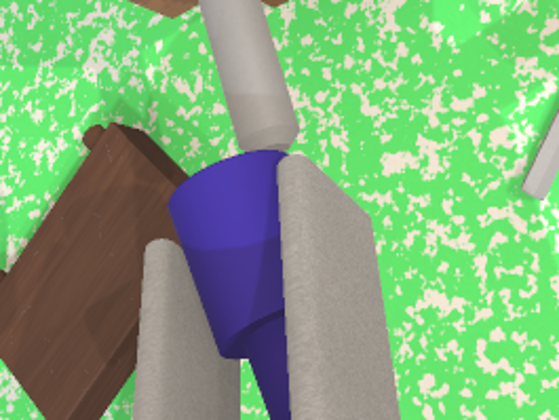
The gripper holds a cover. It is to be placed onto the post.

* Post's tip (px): (272,150)
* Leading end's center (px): (231,183)
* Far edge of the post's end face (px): (274,156)
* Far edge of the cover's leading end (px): (239,205)
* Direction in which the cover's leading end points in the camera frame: [-0.34, -0.80, 0.50]

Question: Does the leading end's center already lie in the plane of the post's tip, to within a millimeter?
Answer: No
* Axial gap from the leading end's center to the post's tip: 6 mm
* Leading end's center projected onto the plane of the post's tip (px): (219,138)
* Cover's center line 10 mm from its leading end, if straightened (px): (250,257)

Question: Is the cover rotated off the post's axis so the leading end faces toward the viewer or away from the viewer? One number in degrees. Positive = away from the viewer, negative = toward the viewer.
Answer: 4

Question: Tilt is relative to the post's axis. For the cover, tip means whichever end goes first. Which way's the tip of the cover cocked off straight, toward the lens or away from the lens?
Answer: Away

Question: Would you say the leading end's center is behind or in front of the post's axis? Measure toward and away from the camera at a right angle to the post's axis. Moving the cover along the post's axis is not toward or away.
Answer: In front

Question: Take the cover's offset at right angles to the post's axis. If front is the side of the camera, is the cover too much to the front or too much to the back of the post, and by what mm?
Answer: Too much to the front, 11 mm.

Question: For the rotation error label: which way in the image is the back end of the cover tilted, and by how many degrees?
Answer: Right, 6°

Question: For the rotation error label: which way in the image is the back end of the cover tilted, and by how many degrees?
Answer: Right, 6°
